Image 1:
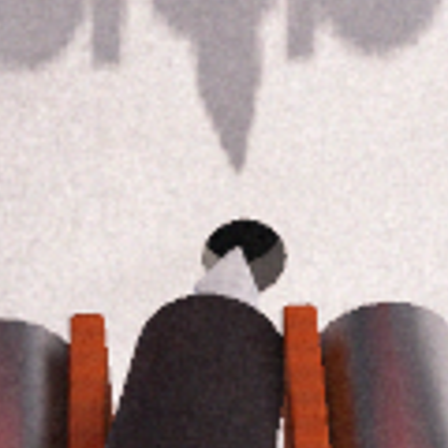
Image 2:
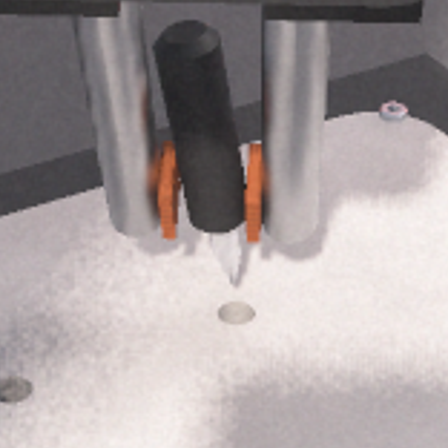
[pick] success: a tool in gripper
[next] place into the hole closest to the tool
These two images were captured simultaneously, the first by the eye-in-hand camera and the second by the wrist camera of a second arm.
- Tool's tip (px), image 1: (237, 251)
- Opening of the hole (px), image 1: (244, 257)
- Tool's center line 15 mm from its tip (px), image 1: (215, 346)
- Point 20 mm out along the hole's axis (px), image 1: (255, 370)
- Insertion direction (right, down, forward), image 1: [-0.03, -0.44, 0.90]
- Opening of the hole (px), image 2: (236, 313)
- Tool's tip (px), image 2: (233, 283)
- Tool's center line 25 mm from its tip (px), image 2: (212, 177)
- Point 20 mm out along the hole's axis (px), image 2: (237, 226)
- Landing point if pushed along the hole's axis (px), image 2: (233, 303)
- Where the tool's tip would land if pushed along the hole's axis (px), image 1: (234, 227)
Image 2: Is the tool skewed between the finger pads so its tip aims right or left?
Right
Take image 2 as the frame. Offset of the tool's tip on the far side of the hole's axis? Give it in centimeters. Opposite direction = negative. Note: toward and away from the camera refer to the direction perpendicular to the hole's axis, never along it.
+0.3
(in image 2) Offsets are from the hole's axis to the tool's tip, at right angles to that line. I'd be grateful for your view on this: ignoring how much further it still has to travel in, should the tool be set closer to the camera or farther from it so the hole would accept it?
closer
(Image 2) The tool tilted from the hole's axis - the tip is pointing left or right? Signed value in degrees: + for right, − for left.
+8.8
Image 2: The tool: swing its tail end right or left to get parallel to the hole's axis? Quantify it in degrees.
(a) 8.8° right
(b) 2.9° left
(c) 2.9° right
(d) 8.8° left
a
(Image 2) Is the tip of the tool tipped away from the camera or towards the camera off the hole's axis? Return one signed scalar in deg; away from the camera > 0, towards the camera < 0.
+3.0
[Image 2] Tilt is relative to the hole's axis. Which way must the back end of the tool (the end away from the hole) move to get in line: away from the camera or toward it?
Away from the camera
